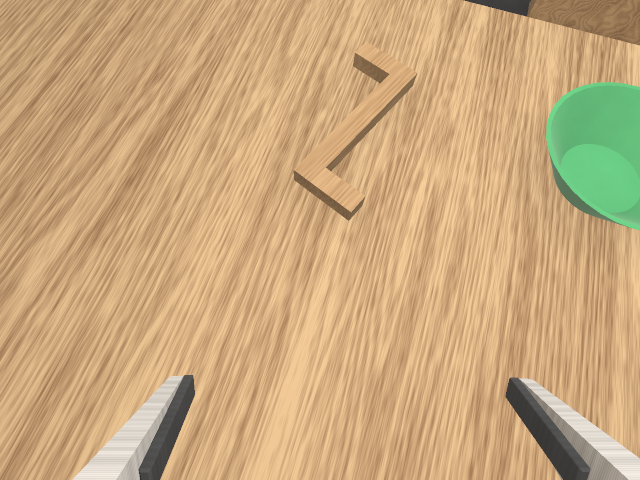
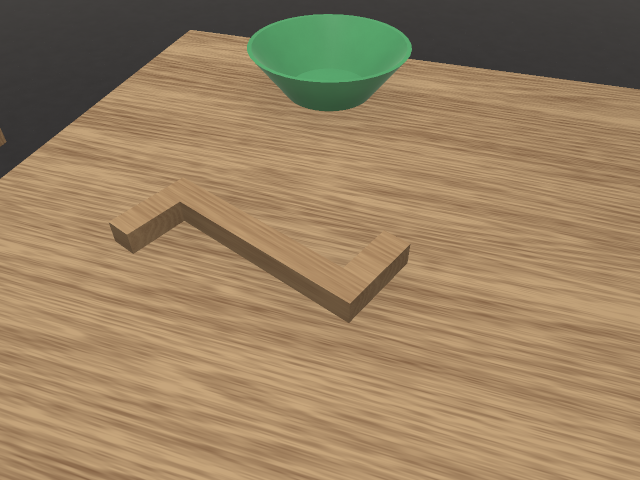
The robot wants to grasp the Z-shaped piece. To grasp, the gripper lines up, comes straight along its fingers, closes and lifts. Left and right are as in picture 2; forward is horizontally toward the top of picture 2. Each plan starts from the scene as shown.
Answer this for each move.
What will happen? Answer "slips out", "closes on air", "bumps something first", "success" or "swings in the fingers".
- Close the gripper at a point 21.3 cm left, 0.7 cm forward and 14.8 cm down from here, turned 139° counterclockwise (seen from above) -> success
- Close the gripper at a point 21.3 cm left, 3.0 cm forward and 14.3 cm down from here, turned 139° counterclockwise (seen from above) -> success
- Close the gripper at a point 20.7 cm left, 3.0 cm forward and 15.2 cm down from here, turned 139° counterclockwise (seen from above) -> success
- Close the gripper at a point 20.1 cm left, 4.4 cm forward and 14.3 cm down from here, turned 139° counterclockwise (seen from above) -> success
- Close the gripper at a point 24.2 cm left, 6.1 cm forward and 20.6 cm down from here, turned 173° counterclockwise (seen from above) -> bumps something first
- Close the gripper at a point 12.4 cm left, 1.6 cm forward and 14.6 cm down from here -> slips out
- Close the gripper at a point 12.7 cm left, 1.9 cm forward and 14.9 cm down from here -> slips out
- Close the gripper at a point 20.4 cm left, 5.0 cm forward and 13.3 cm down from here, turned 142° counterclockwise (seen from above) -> closes on air
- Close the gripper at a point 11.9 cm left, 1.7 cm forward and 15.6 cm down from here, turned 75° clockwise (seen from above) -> bumps something first
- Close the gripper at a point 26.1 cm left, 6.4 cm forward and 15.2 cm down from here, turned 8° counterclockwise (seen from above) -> success
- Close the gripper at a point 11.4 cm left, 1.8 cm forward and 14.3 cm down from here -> closes on air
